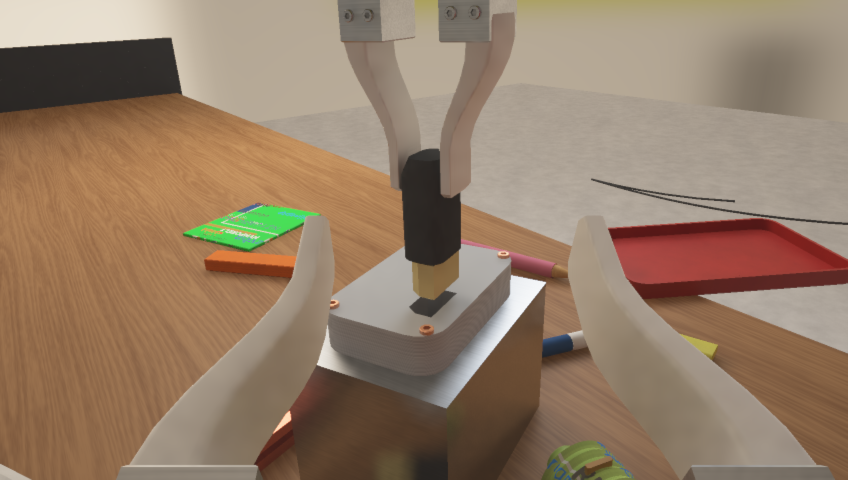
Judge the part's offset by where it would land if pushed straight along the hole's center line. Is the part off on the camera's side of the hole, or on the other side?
the other side
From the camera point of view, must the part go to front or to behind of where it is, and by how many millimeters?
To front, 2.9 mm
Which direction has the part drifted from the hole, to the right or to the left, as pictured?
It has drifted to the right.
